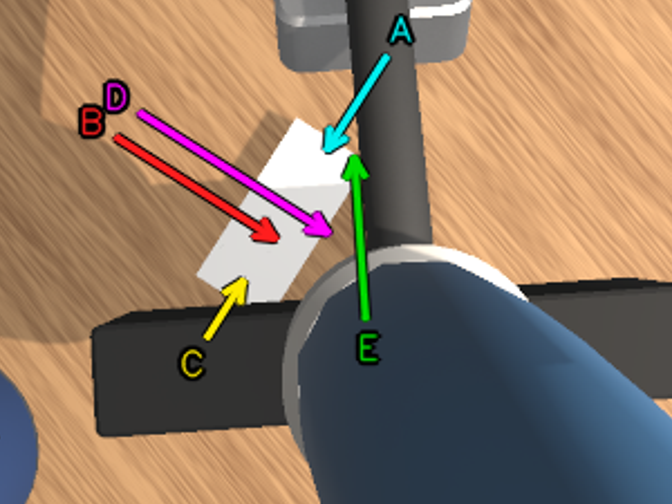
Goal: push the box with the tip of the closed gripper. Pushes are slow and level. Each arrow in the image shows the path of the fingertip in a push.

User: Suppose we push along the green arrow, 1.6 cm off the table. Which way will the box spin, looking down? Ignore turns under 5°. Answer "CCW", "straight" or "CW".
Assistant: CCW
